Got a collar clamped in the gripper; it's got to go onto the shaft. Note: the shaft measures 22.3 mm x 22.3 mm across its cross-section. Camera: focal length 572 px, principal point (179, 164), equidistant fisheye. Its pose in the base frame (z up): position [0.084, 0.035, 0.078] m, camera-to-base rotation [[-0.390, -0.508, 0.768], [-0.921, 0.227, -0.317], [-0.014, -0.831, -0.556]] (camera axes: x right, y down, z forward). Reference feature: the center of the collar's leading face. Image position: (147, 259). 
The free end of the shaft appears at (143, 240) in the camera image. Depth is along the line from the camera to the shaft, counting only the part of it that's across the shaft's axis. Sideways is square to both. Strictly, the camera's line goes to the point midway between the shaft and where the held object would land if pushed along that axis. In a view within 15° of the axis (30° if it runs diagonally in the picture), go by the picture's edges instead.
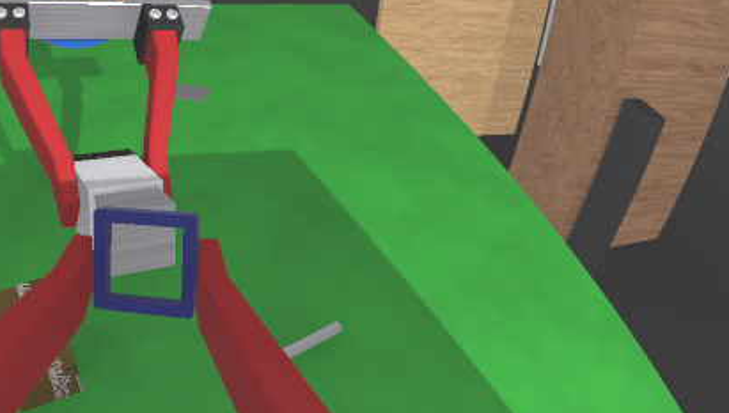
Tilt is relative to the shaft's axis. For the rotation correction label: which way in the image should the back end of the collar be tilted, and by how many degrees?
Right, 20.3°

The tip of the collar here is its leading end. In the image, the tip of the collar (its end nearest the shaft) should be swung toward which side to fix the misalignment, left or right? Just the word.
left

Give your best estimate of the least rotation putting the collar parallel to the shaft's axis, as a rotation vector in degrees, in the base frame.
[7, -18, 31]

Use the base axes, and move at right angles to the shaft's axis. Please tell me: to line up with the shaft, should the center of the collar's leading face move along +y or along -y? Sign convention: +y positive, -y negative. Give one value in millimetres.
-3

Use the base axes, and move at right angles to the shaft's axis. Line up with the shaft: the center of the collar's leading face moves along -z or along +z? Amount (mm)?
-z, 2 mm

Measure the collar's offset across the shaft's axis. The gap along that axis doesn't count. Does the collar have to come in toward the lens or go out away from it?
out

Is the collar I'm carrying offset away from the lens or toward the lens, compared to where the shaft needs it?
It's offset toward the lens.

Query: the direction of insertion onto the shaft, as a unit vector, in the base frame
[0.97, 0.00, -0.23]

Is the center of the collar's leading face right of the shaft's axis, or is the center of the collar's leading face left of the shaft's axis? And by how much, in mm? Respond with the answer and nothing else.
Left, 2 mm

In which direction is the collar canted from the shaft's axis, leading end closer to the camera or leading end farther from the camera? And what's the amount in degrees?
Farther, 31.3 deg
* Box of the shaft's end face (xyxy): [107, 203, 175, 276]
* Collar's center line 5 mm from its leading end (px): (143, 263)
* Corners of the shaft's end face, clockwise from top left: (107, 213), (175, 203), (175, 265), (110, 276)
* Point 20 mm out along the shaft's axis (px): (165, 268)
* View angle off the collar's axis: 20.8 deg
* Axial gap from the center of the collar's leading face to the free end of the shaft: 15 mm
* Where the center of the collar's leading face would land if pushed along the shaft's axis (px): (132, 238)
